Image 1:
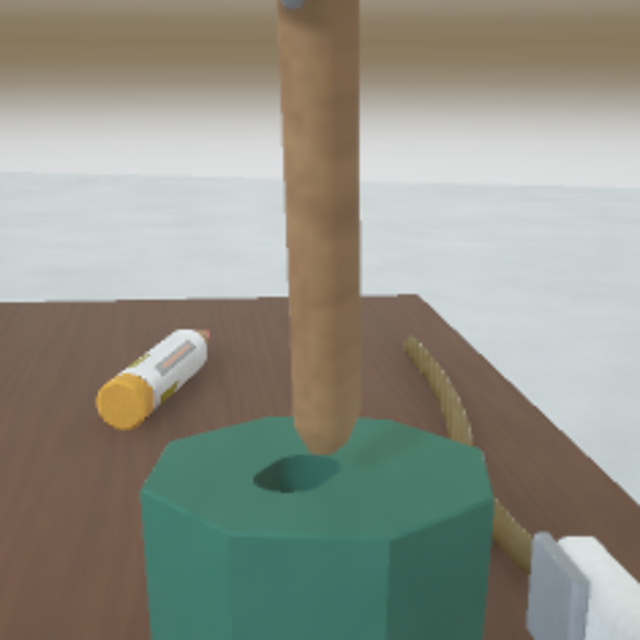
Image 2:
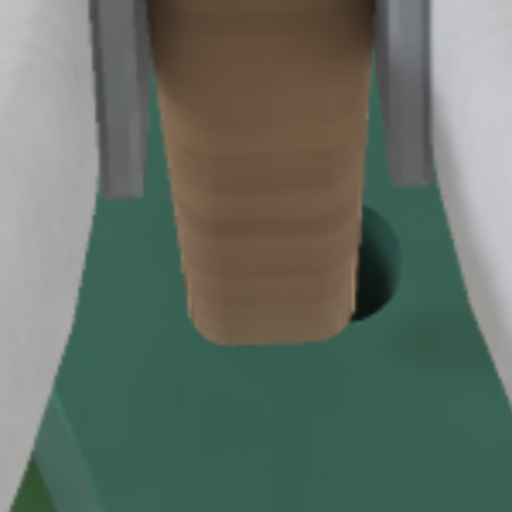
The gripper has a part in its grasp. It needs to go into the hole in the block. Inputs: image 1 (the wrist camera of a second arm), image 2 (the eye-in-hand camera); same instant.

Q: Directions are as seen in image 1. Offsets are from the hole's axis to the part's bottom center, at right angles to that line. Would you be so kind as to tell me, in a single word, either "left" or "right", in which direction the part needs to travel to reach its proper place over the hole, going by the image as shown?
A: left
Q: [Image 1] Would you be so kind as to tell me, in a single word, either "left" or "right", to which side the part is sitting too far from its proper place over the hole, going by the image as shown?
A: right
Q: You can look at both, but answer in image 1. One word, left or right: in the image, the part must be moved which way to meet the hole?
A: left
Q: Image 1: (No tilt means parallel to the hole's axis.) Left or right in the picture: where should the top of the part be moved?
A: Right
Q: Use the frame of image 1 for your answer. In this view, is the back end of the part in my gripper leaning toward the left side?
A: Yes
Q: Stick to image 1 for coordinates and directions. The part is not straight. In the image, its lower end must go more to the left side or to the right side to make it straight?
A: left
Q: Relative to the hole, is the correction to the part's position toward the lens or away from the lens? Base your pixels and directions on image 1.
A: Away from the lens
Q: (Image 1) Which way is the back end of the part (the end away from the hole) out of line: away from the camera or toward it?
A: Toward it
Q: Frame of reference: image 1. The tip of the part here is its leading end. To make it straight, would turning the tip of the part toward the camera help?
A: Yes
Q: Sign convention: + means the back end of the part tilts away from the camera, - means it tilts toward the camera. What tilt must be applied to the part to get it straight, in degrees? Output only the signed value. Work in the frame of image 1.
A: +3.7
